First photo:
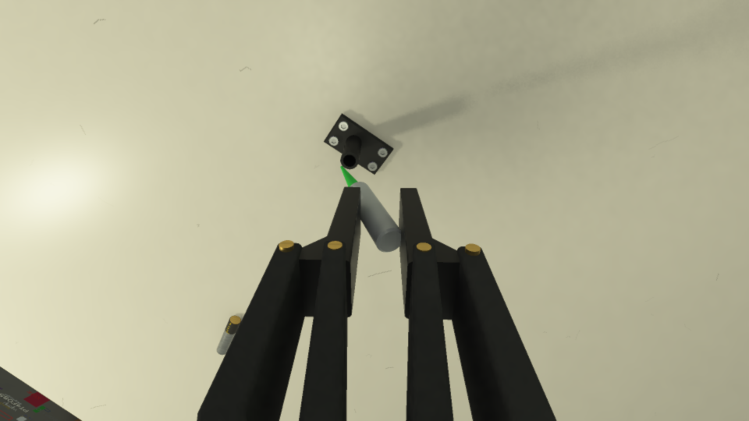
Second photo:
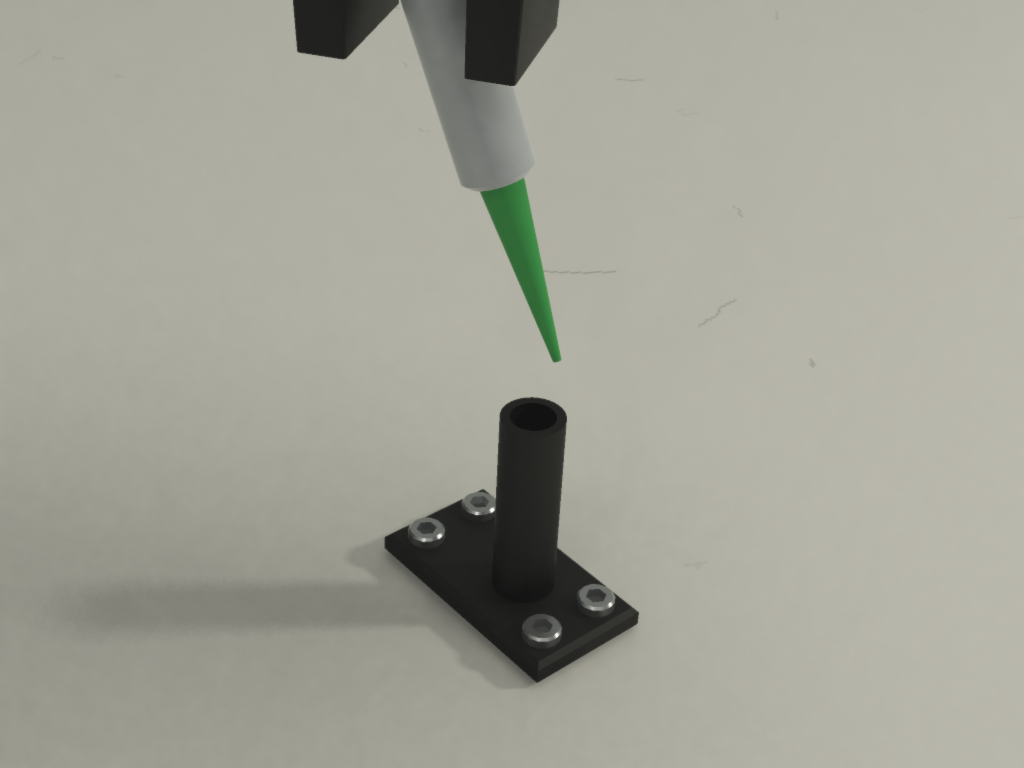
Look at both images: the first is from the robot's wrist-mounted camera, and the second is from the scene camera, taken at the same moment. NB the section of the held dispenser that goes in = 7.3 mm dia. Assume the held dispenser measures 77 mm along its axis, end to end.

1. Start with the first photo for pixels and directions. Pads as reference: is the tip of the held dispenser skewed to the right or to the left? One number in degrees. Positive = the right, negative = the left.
-21
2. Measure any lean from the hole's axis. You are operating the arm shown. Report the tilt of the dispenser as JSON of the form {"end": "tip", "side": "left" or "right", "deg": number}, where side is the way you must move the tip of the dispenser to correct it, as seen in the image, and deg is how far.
{"end": "tip", "side": "right", "deg": 21}
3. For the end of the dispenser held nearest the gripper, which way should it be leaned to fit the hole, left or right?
left
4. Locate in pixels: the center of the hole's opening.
(349, 160)
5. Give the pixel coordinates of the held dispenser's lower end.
(341, 166)
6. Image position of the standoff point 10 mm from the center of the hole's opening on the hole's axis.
(348, 166)
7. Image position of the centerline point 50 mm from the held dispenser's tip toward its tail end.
(369, 209)
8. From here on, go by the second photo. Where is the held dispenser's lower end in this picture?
(557, 360)
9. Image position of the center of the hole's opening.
(533, 416)
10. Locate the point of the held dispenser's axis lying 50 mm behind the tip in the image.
(463, 63)
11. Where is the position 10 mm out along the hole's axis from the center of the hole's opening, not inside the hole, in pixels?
(536, 366)
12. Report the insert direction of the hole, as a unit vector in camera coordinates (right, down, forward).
[-0.04, 0.82, 0.57]
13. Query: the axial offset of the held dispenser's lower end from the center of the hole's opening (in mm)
13 mm
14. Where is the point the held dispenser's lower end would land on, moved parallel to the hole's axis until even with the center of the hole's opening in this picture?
(552, 423)
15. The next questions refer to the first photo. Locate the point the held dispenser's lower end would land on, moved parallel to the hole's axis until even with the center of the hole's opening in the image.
(343, 159)
